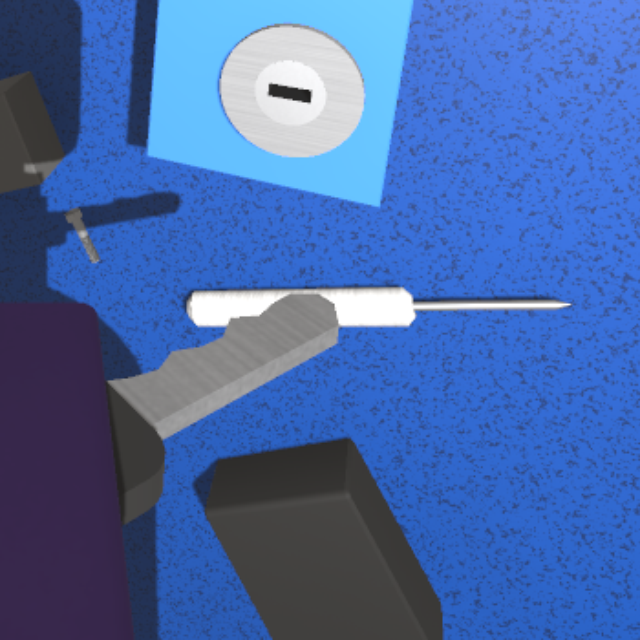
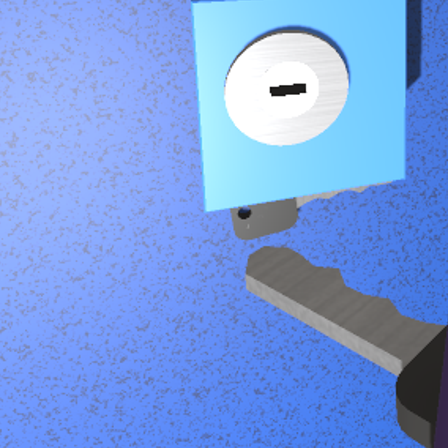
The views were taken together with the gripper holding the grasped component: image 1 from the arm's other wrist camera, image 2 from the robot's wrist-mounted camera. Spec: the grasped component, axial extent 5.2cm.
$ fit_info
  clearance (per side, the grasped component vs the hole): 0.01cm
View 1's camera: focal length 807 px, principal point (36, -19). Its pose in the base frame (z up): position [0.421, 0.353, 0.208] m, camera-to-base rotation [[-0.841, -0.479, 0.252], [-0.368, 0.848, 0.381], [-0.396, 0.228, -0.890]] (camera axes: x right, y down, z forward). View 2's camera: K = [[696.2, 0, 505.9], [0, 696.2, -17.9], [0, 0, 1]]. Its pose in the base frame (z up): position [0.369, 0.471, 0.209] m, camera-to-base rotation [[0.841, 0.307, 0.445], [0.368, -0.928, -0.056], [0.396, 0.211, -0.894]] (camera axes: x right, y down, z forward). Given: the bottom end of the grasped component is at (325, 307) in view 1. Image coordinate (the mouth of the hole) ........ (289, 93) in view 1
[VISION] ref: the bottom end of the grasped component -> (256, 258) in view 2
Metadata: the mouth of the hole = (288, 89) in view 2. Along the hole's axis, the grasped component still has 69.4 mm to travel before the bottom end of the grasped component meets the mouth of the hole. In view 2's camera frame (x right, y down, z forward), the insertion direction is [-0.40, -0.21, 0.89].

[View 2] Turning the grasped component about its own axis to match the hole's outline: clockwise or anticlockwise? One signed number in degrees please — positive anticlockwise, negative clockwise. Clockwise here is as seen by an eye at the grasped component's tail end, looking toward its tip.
-2.4

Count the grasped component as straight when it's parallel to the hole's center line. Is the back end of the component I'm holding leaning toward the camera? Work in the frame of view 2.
No.

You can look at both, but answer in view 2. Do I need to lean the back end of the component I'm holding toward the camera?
Yes.

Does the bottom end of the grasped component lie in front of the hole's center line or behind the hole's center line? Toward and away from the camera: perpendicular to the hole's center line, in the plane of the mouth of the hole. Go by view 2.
in front

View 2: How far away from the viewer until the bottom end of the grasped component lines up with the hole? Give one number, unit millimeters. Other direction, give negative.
3

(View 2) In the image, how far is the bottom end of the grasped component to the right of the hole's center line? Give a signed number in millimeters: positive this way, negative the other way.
-12

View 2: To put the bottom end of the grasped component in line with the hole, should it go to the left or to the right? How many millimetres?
12 mm right

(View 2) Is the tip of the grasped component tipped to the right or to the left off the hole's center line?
left

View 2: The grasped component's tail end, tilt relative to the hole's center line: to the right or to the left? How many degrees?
33.4° right
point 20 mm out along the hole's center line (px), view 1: (277, 130)
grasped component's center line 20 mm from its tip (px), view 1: (211, 365)
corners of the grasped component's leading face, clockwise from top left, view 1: (318, 293), (334, 303), (332, 321), (316, 311)
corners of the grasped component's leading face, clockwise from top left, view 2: (248, 255), (263, 246), (264, 261), (250, 270)
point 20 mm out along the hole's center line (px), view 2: (299, 121)
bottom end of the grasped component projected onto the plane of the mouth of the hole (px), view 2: (234, 92)
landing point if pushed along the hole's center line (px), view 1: (351, 107)
